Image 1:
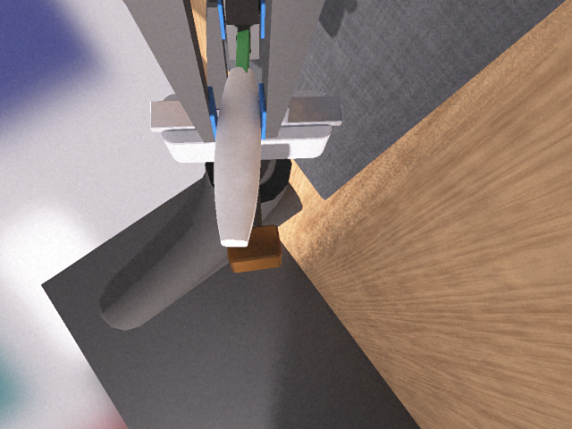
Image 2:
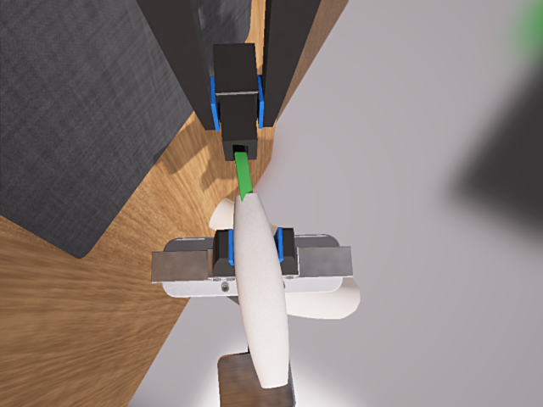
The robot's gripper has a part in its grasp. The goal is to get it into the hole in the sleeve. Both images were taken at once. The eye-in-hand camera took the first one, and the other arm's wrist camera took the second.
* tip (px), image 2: (240, 157)
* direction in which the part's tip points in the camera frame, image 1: [0.02, -0.96, 0.27]
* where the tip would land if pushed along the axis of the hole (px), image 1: (243, 37)
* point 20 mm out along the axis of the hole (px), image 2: (243, 201)
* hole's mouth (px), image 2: (240, 151)
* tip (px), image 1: (243, 40)
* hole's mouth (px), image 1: (243, 43)
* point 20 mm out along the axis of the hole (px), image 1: (245, 86)
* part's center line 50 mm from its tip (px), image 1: (238, 156)
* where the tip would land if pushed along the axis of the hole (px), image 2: (240, 154)
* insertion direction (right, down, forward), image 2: [-0.07, -0.97, 0.22]

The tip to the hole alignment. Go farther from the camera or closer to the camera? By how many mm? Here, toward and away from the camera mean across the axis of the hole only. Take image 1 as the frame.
farther, 3.0 mm

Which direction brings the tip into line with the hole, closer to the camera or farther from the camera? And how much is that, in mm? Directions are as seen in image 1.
farther, 3.0 mm

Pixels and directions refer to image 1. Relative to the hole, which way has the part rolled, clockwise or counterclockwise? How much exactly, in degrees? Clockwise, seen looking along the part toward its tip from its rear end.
0°
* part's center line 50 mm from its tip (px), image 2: (260, 286)

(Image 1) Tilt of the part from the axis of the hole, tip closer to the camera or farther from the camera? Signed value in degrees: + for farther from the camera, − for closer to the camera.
0

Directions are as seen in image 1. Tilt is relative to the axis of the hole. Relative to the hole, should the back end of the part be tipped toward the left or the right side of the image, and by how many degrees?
Toward the right side, 5 degrees

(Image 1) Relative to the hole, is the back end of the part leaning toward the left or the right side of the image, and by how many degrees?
Toward the left side, 5 degrees
